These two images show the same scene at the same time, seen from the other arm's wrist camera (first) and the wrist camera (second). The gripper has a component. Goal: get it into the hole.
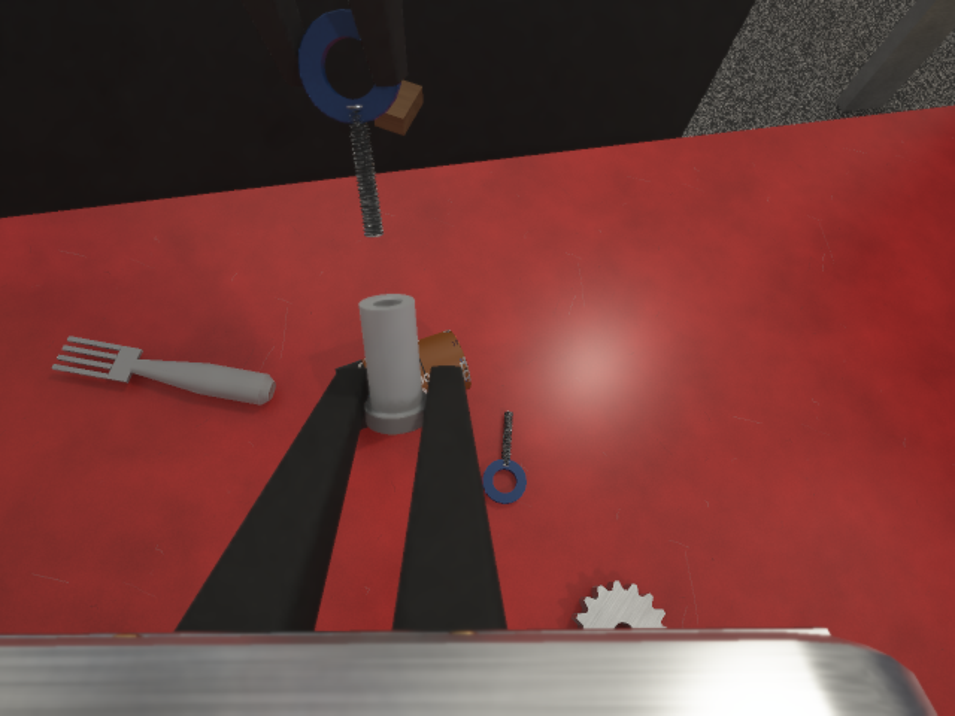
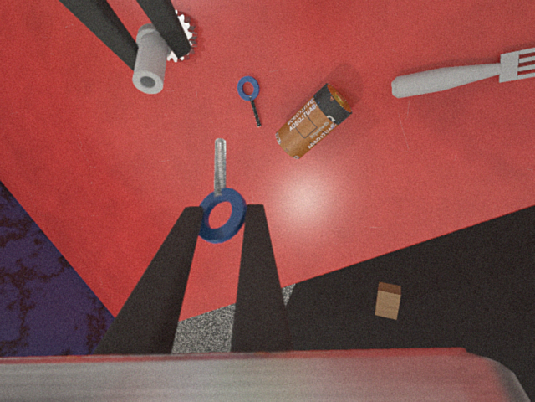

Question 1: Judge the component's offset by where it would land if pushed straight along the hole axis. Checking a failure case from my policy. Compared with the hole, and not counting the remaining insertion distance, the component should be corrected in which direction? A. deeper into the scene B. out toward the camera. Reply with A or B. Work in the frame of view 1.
B
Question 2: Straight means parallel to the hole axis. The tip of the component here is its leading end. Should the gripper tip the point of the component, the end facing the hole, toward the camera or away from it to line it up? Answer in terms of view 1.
Toward the camera
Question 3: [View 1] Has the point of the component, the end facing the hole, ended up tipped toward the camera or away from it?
Away from it
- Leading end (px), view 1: (374,235)
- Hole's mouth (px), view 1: (386,301)
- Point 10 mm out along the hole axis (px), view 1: (381,249)
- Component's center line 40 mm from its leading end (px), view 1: (348,51)
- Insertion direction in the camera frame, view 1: [0.03, 0.92, 0.39]
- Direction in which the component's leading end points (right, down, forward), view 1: [0.06, 0.91, 0.42]
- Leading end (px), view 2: (220,141)
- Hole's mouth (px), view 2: (148,82)
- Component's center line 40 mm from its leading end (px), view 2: (219,222)
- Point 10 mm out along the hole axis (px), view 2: (144,102)
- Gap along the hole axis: 6.4 mm
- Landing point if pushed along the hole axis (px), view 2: (220,130)
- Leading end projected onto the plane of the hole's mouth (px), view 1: (377,261)
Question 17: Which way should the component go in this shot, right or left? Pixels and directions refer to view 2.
It should go left.
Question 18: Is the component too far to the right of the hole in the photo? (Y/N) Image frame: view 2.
Y
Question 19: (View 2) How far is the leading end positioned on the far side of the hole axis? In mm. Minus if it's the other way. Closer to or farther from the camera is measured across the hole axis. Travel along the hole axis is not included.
20.4
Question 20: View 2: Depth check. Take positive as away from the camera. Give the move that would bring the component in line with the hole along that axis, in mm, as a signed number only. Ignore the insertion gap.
-20.4
